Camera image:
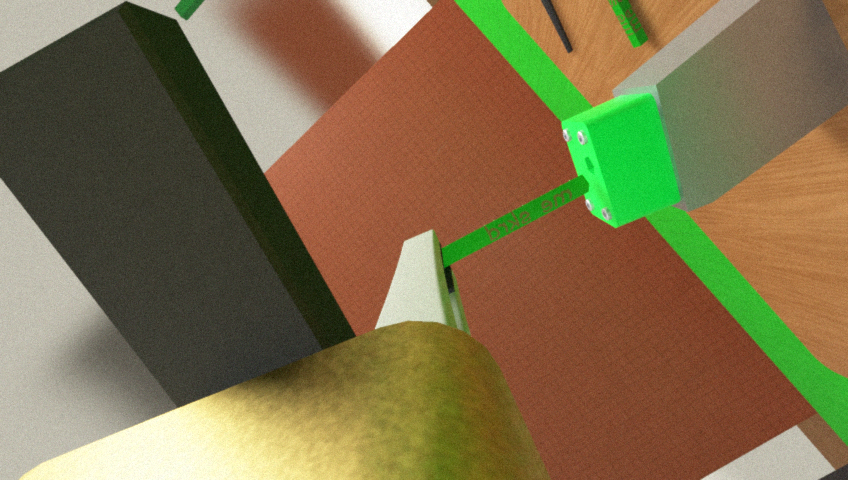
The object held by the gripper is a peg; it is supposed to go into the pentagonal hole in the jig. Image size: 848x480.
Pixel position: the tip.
[584, 182]
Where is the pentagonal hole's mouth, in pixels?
[589, 165]
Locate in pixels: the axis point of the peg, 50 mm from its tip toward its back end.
[468, 243]
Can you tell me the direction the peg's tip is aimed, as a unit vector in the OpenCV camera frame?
[0.88, -0.47, 0.00]
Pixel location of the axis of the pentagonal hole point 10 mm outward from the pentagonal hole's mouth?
[564, 176]
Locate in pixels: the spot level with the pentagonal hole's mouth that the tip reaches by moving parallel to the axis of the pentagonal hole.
[593, 178]
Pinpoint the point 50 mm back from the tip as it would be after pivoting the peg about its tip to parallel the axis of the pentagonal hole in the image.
[463, 233]
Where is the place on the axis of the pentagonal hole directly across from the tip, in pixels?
[580, 169]
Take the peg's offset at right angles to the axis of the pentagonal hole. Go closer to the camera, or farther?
Closer.
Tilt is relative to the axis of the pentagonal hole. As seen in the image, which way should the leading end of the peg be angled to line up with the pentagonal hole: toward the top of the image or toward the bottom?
bottom
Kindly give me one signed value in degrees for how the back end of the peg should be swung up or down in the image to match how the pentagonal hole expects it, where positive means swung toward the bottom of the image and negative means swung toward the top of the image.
-5°
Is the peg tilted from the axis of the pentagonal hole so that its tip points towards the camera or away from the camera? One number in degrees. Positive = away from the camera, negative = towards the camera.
+7
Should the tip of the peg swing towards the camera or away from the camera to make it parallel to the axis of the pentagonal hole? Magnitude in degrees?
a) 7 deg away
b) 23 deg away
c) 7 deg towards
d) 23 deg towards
c
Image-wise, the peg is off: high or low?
Low
